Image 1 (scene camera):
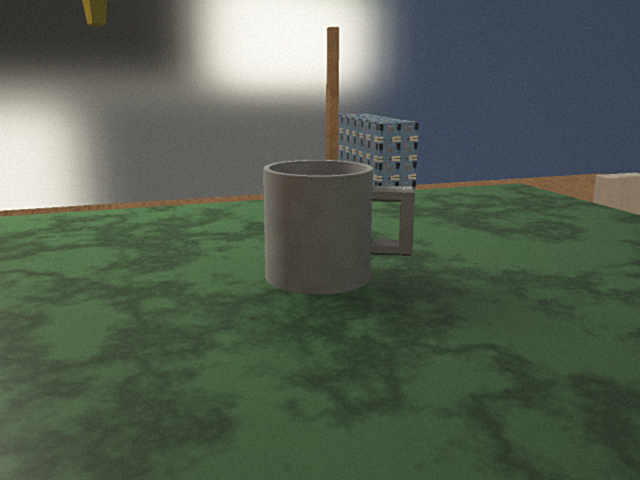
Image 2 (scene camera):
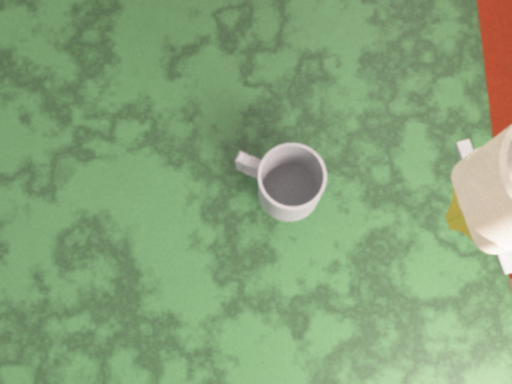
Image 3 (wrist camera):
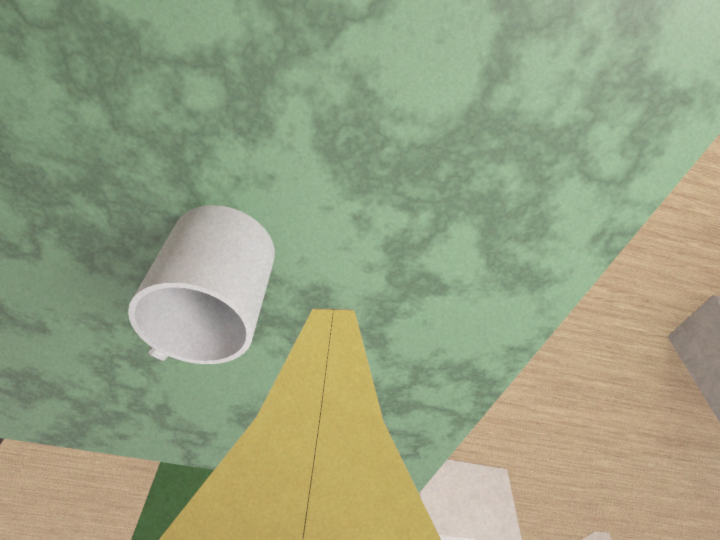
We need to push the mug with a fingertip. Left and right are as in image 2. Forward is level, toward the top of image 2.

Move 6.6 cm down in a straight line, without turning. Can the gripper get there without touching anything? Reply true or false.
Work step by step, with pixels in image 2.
Path of the gripper's tip: (451, 221) to (429, 232)
Height above the table: 16.4 cm to 9.8 cm
Nothing is in the way.
Answer: true
